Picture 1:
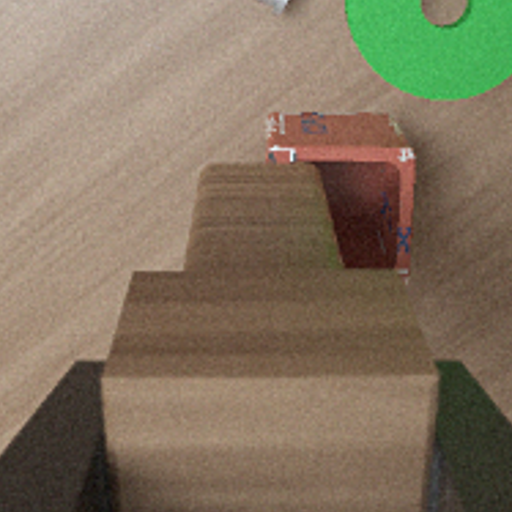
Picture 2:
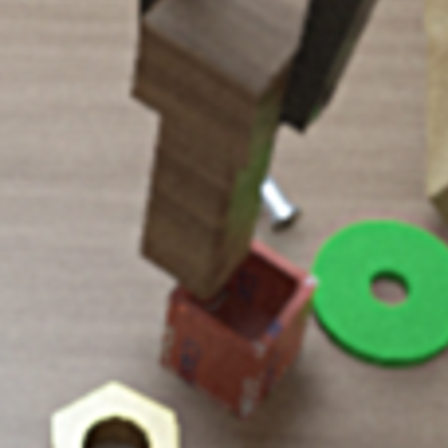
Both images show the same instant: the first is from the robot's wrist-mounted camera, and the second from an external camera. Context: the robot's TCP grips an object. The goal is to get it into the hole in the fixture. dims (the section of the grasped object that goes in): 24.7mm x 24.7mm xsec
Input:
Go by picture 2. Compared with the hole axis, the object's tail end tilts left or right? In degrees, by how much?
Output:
Right, 1 deg

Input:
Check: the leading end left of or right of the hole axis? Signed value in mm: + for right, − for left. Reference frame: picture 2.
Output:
-14.8

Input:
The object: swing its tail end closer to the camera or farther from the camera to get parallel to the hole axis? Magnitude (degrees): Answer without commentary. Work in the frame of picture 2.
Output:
0 deg

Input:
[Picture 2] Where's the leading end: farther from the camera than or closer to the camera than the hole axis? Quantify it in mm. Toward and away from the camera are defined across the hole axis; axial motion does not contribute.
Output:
Farther, 8.1 mm

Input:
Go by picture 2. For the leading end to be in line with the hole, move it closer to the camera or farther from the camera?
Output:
Closer

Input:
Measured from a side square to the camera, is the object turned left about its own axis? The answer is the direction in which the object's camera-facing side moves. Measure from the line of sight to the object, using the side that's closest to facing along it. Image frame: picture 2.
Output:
Yes

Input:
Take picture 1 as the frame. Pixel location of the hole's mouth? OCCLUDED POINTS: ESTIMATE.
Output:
(339, 218)

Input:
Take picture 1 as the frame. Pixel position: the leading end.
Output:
(259, 219)

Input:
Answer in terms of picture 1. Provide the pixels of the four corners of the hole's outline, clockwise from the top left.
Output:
(280, 160), (401, 161), (396, 274), (279, 274)

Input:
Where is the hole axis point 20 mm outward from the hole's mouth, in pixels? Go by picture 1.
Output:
(346, 250)

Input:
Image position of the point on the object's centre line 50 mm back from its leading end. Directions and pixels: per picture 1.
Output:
(263, 315)

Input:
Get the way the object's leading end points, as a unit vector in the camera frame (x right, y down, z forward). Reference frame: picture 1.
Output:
[-0.02, -0.38, 0.93]

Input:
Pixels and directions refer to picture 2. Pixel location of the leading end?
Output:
(195, 247)

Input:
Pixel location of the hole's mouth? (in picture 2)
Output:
(243, 288)

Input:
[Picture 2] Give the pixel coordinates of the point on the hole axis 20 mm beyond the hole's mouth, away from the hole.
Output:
(250, 249)

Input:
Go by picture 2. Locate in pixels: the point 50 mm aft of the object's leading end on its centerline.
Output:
(215, 145)

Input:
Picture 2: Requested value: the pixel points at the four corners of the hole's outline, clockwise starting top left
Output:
(231, 233), (306, 282), (255, 346), (179, 295)

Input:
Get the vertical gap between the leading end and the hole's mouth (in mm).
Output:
3.0 mm

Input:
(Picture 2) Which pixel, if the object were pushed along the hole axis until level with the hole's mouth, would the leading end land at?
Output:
(194, 253)

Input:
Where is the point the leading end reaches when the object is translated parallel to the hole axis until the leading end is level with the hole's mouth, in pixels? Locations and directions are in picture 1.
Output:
(259, 214)

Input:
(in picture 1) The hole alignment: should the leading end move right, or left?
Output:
Right

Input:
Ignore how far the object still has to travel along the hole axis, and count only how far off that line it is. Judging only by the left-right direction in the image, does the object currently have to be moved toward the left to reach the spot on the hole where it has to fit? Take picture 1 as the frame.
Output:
No
